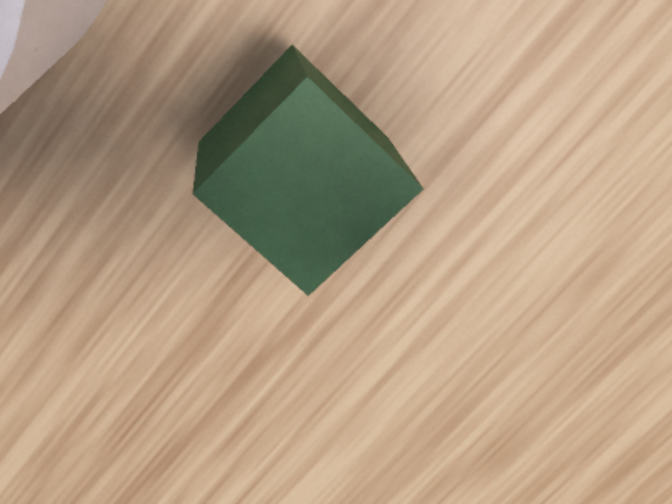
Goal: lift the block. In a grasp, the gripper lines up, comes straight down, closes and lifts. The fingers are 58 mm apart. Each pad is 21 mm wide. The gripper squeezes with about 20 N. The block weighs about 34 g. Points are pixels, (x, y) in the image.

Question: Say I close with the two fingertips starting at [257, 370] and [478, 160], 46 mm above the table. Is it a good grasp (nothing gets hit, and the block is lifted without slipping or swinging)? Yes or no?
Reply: No
